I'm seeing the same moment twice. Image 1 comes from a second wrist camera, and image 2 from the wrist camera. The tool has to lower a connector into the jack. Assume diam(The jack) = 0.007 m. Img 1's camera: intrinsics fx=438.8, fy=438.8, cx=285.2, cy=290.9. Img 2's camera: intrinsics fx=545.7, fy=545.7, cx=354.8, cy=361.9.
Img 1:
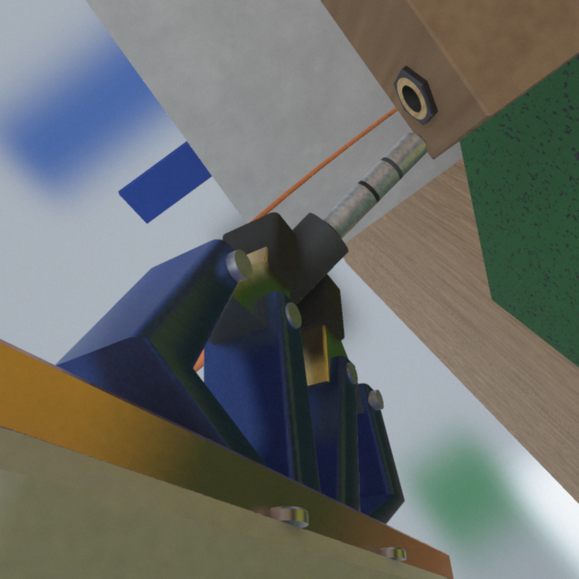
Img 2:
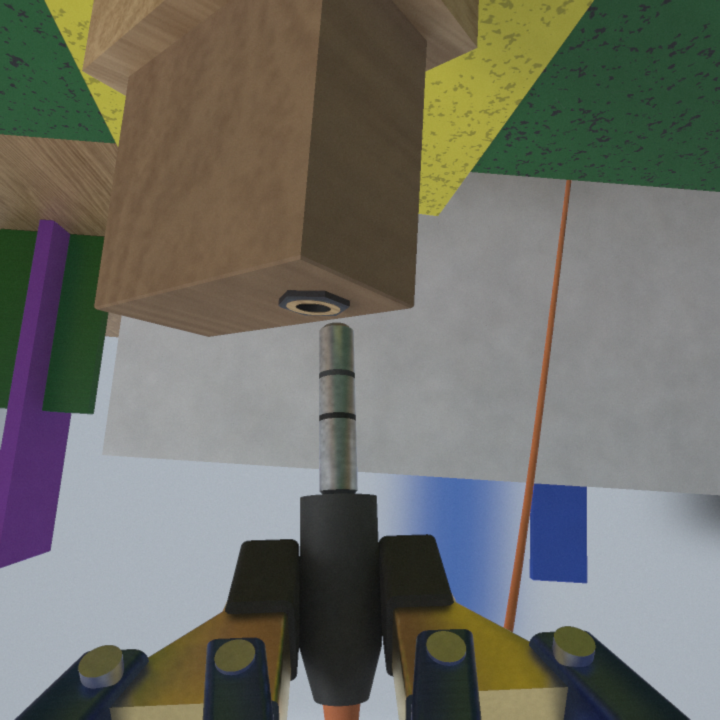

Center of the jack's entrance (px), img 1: [411, 99]
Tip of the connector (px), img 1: [419, 140]
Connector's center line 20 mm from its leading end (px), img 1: [358, 201]
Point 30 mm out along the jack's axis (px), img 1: [308, 174]
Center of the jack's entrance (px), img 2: [313, 307]
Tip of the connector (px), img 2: [336, 327]
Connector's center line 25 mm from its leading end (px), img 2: [338, 466]
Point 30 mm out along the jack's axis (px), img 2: [301, 461]
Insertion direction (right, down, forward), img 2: [0.06, -0.98, 0.17]
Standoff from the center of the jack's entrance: 0.0055 m
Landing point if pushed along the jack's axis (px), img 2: [338, 298]
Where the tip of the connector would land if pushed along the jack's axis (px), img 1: [438, 126]

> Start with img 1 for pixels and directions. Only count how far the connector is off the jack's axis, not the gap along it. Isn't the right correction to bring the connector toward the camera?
No

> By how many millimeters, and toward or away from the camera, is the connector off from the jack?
4.0 mm toward the camera.

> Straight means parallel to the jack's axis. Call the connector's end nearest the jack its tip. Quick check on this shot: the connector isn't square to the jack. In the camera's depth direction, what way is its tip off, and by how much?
Away from the camera, 5°

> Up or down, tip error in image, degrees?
Up 9°
